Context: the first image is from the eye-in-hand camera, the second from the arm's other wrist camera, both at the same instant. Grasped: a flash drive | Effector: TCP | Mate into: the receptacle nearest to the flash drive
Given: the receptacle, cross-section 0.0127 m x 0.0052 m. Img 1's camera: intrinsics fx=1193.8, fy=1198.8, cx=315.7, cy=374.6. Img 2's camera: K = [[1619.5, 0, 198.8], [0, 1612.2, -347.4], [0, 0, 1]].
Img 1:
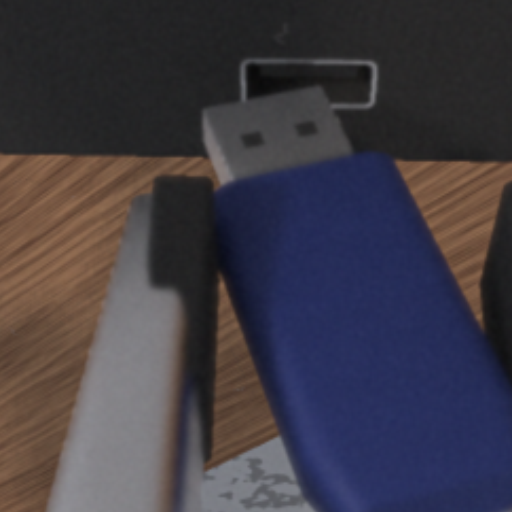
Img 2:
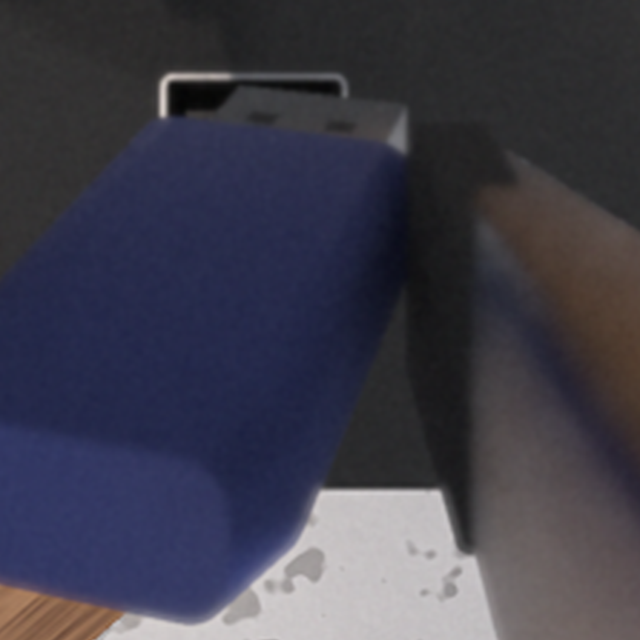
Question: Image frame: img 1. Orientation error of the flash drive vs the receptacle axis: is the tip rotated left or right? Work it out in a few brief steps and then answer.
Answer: Tip at (262, 113)
30 mm back along its center line: (365, 347)
If it were straight, that would be at (255, 359)
The difference has a component of 110.2 px right
At about 12.0 px/mm, that's 110.2 / 12.0 = 9.2 mm
Its back end leans asin(9.2 / 30) = 18° that way, so its tip points left
Final answer: left

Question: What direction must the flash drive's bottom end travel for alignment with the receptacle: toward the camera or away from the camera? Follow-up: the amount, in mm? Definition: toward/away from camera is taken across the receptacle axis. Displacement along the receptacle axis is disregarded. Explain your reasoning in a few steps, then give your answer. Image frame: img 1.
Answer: Img 1: tip at (262, 113), receptacle at (308, 83)
Img 2: tip at (321, 125), receptacle at (253, 112)
Let g be the gap along the axis, d the offset away from img 1's camera, and s the offset to the right in img 1
s ≈ -4.6 mm
In img 1 it looks 2.8 mm out along the axis: 0.64 g + 0.77 d + 0.02 s = 2.8
In img 2 it looks 1.2 mm out along the axis: 0.35 g - 0.93 d - 0.08 s = 1.2
Solving: g = 3.9 mm, d = 0.6 mm
Final answer: toward, 0.6 mm

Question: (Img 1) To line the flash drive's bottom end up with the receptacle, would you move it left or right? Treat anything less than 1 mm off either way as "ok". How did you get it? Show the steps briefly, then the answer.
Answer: Tip at (262, 113), receptacle at (308, 83)
Gap along the axis ≈ 3.8 mm
Pushed straight in, it lands at (262, 87)
Its miss has a component of 45.8 px left
Scale that way ≈ 10.06 px/mm
Offset = 45.8 / 10.06 = 4.6 mm
Final answer: right

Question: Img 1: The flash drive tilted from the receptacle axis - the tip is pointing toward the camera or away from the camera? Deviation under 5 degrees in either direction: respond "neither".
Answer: neither
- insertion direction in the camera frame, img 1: [-0.01, -0.81, 0.59]
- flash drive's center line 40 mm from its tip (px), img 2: (117, 433)
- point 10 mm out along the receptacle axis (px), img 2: (258, 168)
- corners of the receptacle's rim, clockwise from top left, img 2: (165, 77), (342, 77), (341, 147), (165, 147)
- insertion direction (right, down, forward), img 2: [0.00, -0.08, 1.00]
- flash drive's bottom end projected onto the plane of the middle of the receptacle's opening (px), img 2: (317, 105)

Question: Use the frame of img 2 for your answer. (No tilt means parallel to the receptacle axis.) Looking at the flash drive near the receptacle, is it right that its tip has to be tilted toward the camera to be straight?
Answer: Yes

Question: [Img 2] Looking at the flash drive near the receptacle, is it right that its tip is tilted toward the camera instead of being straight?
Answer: No
